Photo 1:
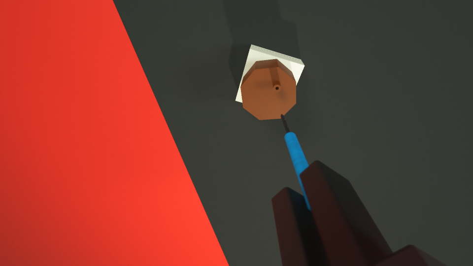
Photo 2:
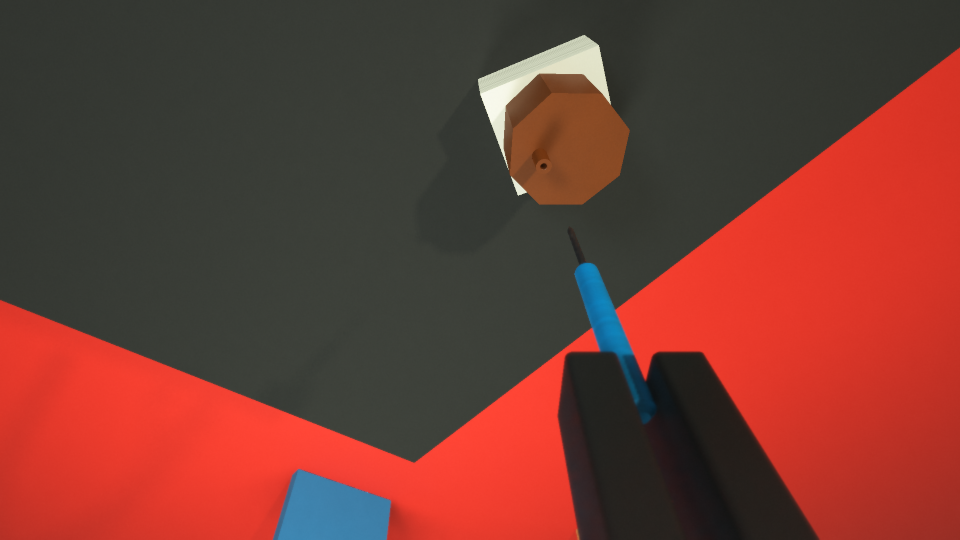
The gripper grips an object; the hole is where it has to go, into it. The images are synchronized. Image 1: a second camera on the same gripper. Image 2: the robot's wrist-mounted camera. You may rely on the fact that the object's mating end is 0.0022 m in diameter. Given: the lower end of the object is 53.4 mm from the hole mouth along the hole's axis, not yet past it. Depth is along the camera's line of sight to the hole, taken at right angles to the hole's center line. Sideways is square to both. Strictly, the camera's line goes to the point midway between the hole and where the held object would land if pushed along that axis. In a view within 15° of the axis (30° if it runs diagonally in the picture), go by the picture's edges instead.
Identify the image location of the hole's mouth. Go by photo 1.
(277, 88)

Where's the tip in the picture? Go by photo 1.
(281, 114)

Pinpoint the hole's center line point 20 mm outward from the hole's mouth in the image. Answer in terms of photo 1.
(278, 96)

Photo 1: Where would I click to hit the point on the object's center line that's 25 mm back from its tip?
(288, 132)

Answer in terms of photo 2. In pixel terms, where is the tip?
(568, 226)

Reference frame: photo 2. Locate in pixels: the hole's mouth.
(543, 166)

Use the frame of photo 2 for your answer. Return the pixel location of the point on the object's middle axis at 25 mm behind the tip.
(582, 262)

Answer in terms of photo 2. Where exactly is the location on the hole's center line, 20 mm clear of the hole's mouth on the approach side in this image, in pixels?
(551, 186)

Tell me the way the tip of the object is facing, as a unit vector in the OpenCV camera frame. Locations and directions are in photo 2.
[0.00, -0.51, 0.86]

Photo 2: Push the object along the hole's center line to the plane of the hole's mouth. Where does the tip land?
(544, 164)

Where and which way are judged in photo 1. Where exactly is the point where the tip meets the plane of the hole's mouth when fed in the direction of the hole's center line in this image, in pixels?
(277, 89)

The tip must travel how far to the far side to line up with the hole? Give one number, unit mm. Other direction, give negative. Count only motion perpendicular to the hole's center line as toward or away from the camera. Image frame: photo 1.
-0.6

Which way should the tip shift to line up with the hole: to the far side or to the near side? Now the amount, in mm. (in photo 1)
0.6 mm to the near side

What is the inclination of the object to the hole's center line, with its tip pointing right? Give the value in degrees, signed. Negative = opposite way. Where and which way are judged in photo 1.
-6

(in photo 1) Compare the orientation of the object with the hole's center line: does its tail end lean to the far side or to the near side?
Far side

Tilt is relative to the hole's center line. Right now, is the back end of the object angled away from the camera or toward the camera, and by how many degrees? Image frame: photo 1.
Away from the camera, 2 degrees
